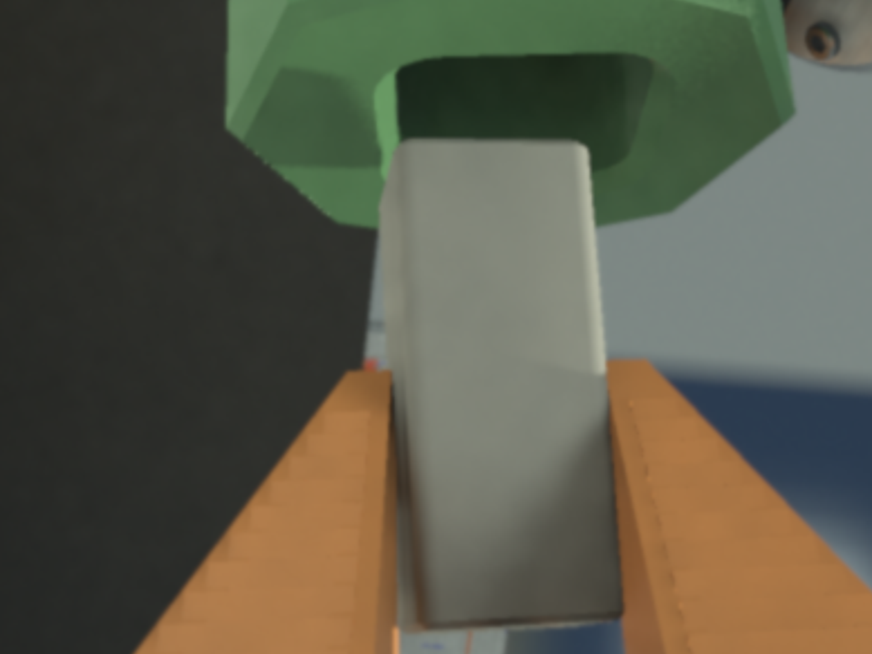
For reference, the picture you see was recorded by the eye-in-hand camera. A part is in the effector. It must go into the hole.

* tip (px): (478, 174)
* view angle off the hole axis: 61°
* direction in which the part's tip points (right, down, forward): [-0.06, -0.98, 0.21]
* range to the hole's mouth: 13.3 cm
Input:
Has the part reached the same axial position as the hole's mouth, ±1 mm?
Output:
no
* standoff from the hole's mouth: 5.3 mm
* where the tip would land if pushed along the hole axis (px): (475, 128)
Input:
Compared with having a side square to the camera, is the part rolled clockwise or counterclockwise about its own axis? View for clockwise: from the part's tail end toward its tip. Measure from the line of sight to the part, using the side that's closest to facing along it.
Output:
clockwise
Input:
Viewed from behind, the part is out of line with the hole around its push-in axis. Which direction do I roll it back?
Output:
Counterclockwise
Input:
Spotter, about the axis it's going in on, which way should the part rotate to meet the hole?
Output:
Counterclockwise
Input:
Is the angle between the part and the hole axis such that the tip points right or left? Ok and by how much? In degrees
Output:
left, 1°
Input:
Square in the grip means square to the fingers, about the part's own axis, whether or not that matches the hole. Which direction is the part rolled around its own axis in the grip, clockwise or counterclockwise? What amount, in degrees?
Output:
clockwise, 10°
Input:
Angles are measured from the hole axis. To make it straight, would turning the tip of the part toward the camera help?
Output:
No
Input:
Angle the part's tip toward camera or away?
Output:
away
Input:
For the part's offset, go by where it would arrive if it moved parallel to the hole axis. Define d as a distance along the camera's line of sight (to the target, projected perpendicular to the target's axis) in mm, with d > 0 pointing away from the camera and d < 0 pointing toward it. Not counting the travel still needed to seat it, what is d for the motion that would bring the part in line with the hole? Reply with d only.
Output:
1.8
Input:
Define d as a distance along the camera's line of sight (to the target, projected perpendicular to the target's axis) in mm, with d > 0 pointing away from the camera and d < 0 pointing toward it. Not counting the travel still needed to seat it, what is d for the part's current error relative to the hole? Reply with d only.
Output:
-1.8
